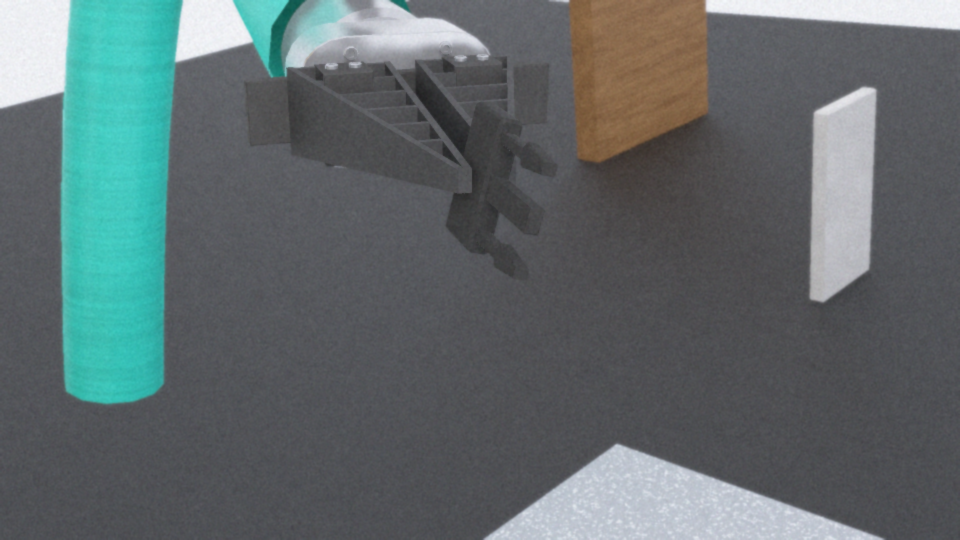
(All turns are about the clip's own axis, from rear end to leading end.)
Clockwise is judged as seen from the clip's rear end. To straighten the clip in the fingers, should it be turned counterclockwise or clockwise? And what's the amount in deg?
Clockwise, 15 degrees
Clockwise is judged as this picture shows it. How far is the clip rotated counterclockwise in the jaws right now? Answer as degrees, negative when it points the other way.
-15
